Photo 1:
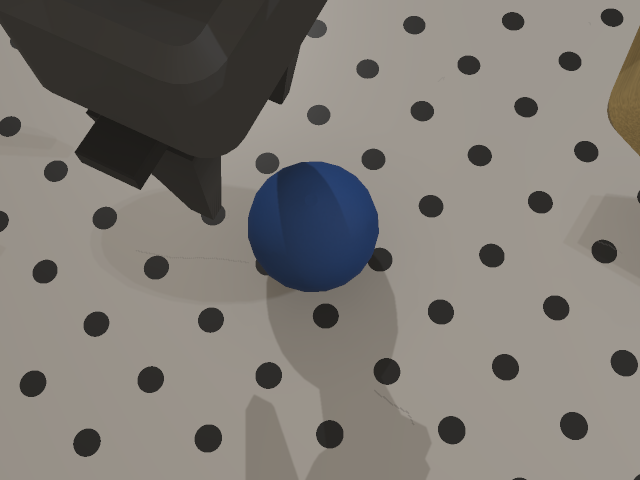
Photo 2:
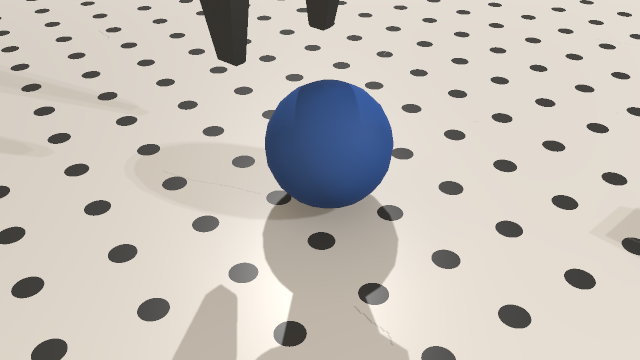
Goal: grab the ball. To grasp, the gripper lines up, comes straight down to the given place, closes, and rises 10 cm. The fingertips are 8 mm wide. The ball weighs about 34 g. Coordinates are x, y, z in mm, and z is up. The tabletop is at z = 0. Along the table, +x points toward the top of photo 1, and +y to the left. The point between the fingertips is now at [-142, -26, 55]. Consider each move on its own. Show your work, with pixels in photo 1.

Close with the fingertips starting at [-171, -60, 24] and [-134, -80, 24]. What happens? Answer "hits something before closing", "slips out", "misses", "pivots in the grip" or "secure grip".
Open fingertips: [343, 261] and [395, 168]
Their height above the table: 24 mm
Way in: a finger hits the ball at [335, 240].
Answer: hits something before closing

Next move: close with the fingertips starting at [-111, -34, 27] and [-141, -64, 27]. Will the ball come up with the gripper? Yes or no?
Open fingertips: [275, 110] and [354, 180]
Their height above the table: 27 mm
Way in: a finger hits the ball at [349, 174].
Answer: No

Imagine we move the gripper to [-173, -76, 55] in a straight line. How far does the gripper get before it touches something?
Path of the gripper's tip: [241, 150] to [397, 234]
Height above the table: 55 mm to 55 mm
Nothing is in the way.
Answer: All the way
